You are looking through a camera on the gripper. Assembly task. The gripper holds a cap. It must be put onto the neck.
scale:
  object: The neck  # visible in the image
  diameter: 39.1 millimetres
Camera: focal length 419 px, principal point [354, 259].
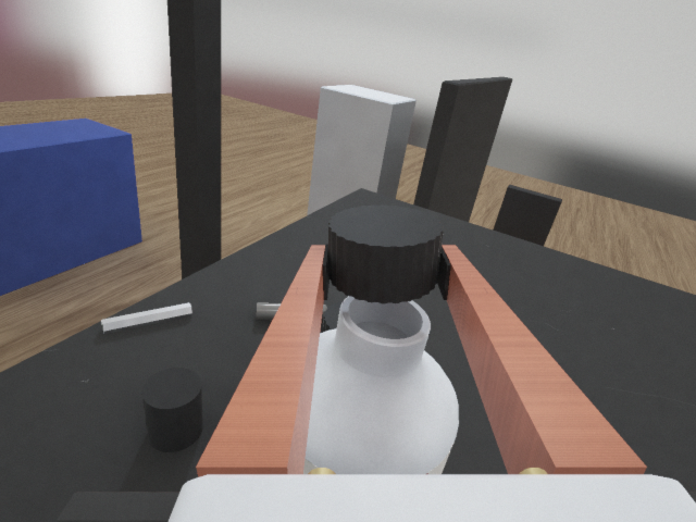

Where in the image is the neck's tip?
[385, 314]
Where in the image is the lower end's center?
[382, 275]
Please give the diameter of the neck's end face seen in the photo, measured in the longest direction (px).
89
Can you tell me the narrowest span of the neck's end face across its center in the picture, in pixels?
51
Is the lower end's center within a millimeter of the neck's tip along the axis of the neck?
no
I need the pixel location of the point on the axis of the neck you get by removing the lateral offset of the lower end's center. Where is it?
[393, 281]
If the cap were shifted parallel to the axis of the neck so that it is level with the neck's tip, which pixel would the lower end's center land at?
[375, 307]
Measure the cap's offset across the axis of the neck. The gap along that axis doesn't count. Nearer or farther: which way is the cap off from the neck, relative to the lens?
Farther
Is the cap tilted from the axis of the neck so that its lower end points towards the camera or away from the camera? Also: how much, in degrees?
1° towards
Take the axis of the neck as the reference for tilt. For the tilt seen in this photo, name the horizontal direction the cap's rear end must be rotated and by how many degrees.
Right, 8°
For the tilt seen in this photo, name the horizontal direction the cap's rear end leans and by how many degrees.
Left, 8°
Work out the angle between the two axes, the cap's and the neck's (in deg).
8
